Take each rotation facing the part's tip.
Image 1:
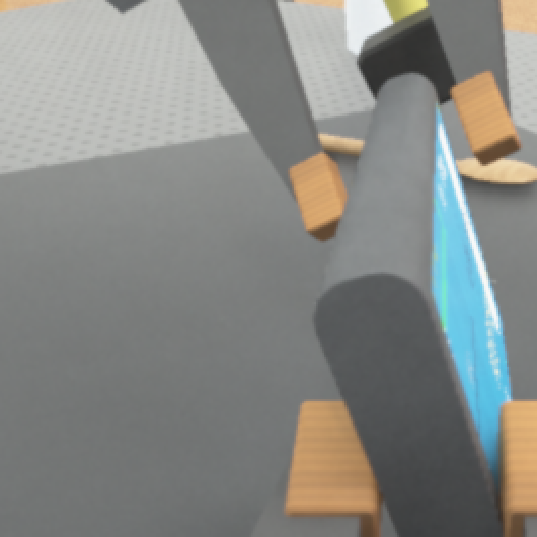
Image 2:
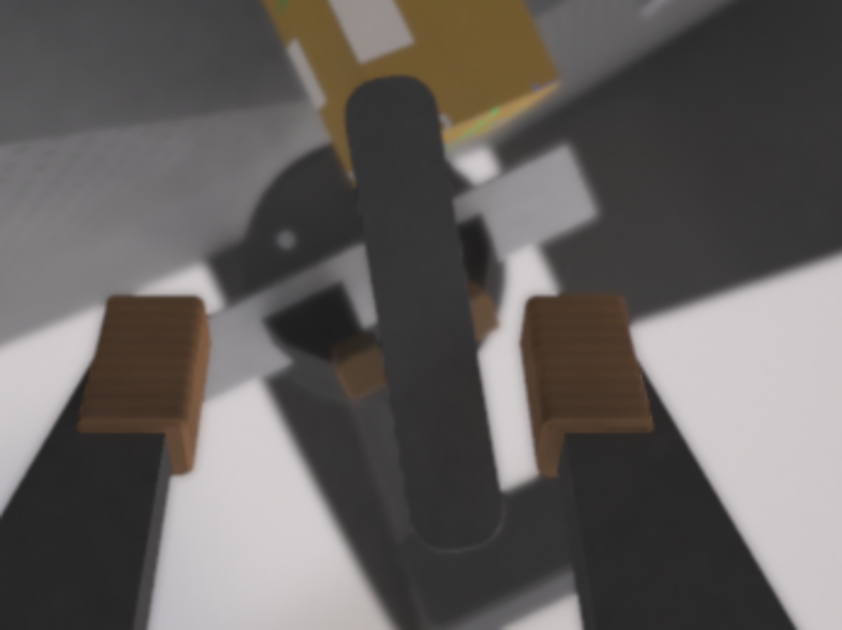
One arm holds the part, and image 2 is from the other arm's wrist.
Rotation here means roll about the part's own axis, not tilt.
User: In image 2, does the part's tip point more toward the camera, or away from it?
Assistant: toward
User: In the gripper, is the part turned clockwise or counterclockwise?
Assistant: clockwise
